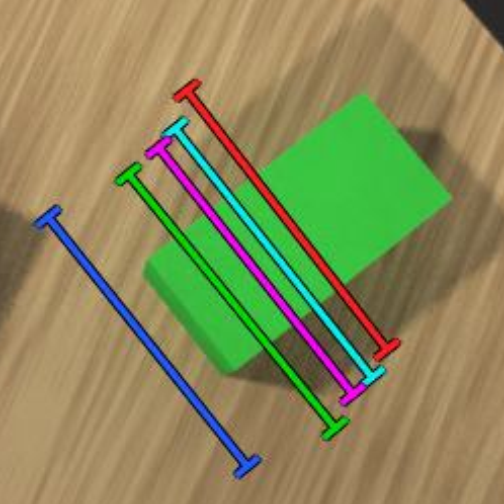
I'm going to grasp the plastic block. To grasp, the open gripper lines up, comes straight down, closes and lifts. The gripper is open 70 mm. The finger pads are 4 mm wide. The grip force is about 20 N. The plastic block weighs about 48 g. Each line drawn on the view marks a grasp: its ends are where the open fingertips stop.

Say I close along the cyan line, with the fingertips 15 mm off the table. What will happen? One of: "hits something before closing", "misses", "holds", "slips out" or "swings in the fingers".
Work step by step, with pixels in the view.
Open fingertips: (175, 128) and (372, 377)
Way in: clear.
The fingers overlap it by 16 mm from their tips.
Width at the pads: 28 mm
Once gripped, the pads press on it head-on.
Weight: about 48 g
Center of mass: (290, 238), 5 mm horizontally from the middle of where it's gripped
The pads can hold that.
Answer: holds
